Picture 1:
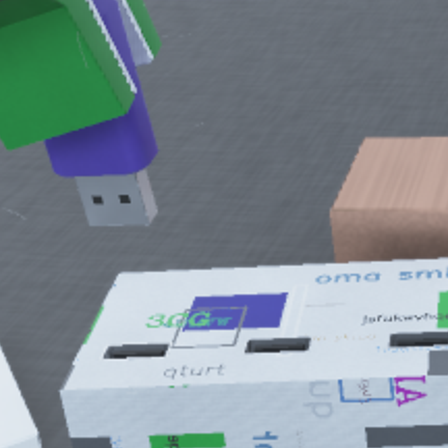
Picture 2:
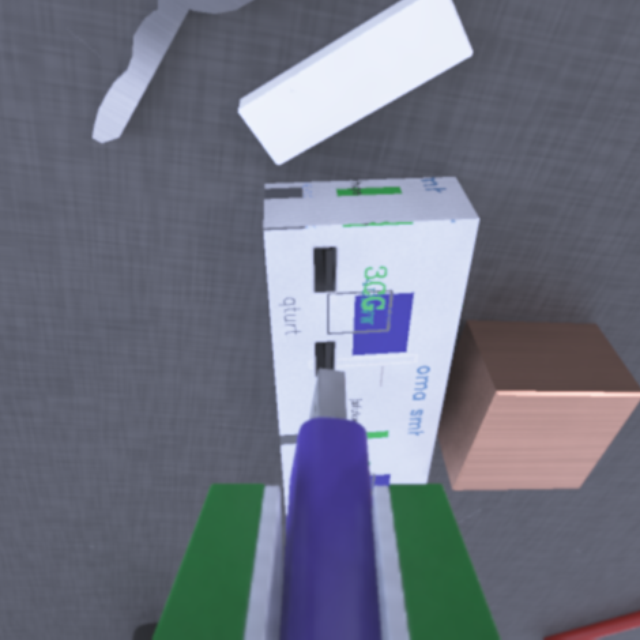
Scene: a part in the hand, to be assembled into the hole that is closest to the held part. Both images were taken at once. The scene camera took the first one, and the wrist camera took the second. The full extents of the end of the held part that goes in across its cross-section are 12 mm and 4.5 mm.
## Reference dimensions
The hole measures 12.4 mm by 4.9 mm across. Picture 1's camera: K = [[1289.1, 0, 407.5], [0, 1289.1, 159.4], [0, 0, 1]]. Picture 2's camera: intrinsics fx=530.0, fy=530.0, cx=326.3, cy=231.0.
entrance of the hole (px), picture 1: (136,351)
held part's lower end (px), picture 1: (123,219)
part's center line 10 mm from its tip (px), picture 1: (109,172)
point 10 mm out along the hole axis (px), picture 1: (127,306)
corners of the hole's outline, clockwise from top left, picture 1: (108,345), (170,343), (165,356), (101,359)
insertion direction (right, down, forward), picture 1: [0.08, 0.91, 0.41]
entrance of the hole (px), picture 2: (325,270)
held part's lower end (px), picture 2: (326,393)
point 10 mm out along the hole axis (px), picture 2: (329,302)
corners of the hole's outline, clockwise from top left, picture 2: (313,247), (337,246), (336,291), (313,292)
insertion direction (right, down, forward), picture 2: [-0.08, -0.57, 0.82]
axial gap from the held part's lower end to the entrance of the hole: 29.5 mm
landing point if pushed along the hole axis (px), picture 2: (316,281)
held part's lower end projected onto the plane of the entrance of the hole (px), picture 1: (149,356)

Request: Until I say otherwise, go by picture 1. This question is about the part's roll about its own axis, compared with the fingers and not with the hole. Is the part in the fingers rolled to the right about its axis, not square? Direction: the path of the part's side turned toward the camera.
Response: no

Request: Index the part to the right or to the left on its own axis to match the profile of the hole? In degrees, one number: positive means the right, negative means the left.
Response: 9

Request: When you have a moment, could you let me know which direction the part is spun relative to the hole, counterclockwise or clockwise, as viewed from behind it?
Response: Clockwise

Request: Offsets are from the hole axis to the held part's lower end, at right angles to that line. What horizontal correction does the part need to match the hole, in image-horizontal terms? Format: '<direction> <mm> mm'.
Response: left 2.3 mm

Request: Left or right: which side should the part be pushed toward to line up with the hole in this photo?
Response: left

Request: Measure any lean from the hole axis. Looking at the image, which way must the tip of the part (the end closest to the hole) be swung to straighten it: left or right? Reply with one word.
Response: left

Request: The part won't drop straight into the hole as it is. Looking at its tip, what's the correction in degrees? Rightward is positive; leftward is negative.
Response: -5°

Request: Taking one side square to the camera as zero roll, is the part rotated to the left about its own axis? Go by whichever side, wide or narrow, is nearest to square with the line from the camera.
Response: yes

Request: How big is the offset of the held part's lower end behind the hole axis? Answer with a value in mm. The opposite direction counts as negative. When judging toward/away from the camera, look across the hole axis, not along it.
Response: -2.9

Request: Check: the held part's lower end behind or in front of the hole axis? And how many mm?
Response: in front, 2.9 mm

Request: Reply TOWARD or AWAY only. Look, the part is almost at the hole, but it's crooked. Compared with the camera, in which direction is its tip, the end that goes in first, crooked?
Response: AWAY

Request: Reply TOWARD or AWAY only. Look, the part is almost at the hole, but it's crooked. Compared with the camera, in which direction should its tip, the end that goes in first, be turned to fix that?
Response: TOWARD
